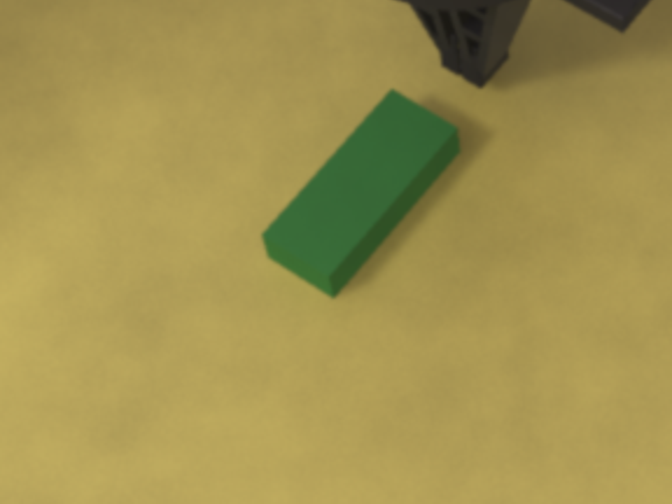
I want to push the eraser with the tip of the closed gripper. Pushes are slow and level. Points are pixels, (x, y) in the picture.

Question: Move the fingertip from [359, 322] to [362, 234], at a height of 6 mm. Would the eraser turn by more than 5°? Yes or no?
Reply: Yes
